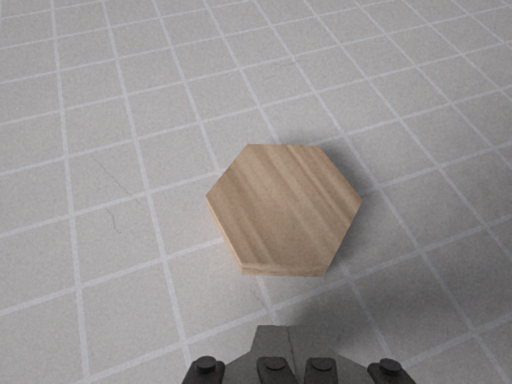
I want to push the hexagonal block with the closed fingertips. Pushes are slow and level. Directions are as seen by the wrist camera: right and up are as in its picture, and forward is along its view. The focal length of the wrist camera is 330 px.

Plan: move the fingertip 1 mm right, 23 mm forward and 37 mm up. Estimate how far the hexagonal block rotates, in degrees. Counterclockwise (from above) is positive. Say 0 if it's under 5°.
0
